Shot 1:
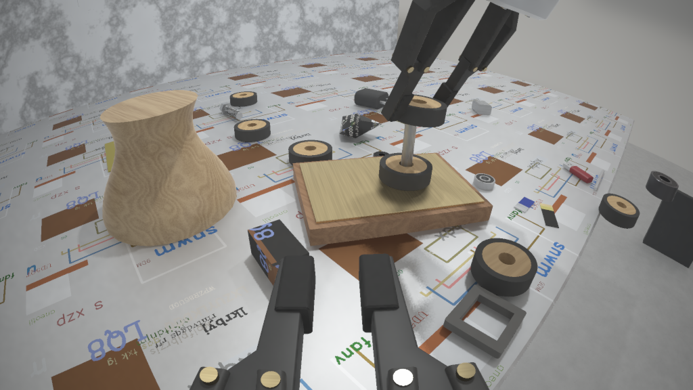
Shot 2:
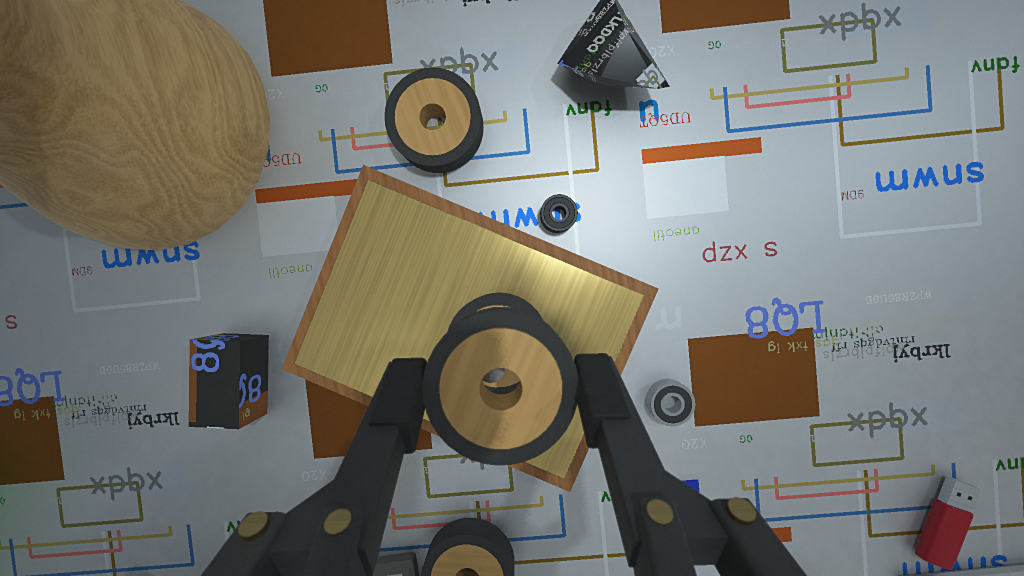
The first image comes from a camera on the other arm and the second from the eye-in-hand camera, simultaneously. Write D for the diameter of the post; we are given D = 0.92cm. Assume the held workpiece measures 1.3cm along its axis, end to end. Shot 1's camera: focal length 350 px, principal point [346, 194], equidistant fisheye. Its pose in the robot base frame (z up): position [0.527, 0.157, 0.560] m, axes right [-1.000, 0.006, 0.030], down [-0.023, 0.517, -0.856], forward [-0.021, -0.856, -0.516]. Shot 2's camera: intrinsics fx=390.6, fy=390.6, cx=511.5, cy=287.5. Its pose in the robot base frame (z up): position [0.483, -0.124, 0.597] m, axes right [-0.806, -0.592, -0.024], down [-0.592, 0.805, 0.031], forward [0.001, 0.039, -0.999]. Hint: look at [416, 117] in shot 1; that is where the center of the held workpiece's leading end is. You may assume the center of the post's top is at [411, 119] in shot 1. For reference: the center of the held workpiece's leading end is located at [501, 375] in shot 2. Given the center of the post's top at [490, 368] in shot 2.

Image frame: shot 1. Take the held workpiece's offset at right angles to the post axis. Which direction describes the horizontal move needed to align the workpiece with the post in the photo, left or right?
Left
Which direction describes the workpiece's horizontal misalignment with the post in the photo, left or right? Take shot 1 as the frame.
Right
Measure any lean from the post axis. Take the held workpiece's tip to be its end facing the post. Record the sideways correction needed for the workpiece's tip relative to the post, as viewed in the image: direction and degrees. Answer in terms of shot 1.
Right, 2.4°
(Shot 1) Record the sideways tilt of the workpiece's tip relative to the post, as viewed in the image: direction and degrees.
Left, 2.4°
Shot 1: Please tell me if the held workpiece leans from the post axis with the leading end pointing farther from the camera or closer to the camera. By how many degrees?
Closer, 0.9 degrees
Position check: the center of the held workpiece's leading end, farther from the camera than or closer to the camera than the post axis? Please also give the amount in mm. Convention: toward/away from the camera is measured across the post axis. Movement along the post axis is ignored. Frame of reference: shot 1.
Farther, 1 mm
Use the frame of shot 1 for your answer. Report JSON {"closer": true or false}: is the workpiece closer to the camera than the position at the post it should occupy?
{"closer": false}
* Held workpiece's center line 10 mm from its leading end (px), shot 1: [418, 105]
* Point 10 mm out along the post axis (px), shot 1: [412, 106]
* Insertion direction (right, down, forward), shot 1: [-0.03, 0.86, 0.52]
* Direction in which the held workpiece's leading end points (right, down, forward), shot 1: [-0.07, 0.86, 0.51]
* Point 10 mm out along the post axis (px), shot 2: [487, 376]
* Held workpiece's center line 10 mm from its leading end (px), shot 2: [501, 385]
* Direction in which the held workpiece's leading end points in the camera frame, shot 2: [-0.02, -0.05, 1.00]
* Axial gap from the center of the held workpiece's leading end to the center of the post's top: 1 mm
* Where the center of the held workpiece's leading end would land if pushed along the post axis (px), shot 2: [501, 374]
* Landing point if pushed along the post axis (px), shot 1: [416, 119]
